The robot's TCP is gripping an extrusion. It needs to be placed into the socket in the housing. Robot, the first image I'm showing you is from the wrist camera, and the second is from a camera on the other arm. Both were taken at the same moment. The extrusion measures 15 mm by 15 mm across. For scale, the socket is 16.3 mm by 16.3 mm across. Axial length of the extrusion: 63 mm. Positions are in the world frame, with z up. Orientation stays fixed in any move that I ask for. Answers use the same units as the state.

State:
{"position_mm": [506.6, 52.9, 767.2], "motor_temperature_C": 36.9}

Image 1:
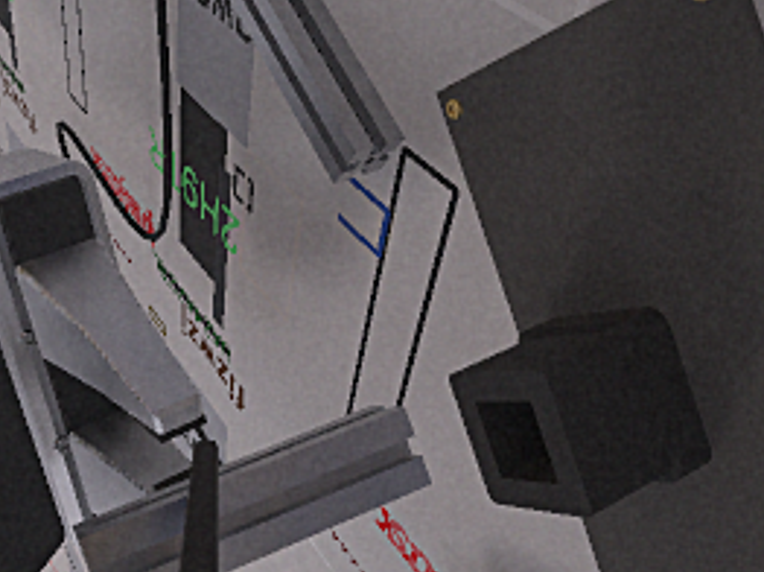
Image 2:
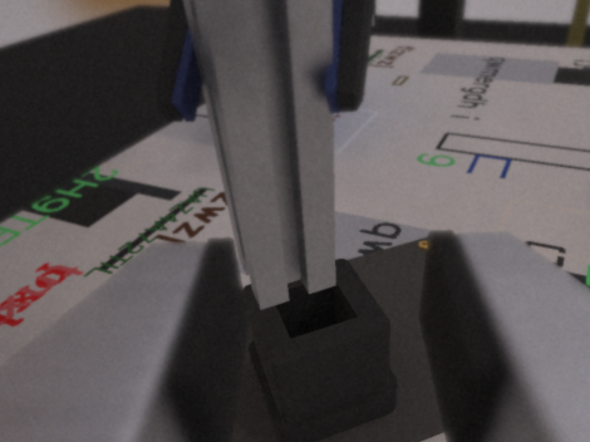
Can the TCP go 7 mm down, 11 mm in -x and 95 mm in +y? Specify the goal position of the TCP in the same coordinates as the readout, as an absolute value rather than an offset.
[495.6, 147.9, 760.2]
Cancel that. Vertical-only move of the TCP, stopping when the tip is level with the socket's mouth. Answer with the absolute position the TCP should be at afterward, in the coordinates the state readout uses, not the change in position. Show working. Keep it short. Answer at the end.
Now at [506.6, 52.9, 767.2]
Move by [0.0, 0.0, -19.0]
x: 506.6 + 0.0 = 506.6
y: 52.9 + 0.0 = 52.9
z: 767.2 - 19.0 = 748.2
So: [506.6, 52.9, 748.2]
